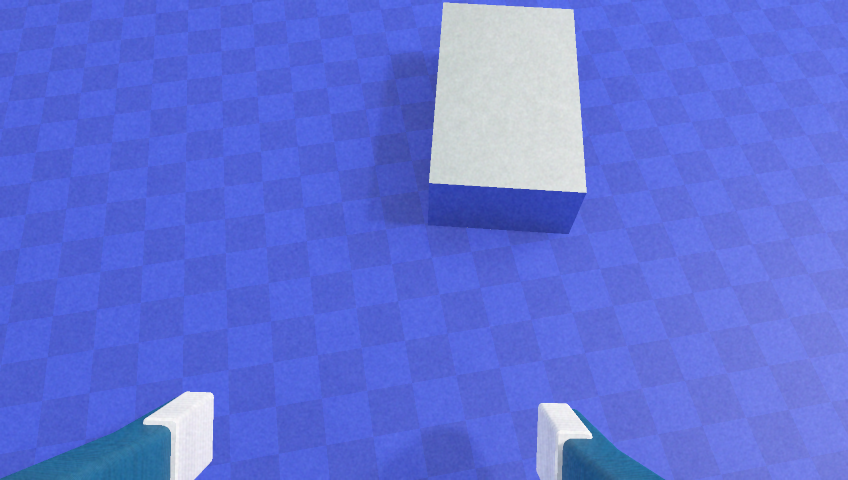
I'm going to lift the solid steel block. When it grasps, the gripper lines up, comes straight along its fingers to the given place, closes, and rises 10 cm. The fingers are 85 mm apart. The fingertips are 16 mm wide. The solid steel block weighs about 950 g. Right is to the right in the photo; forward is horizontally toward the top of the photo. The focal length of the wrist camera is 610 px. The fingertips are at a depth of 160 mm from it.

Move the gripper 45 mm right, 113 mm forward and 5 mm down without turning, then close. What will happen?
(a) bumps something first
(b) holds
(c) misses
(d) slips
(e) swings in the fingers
b
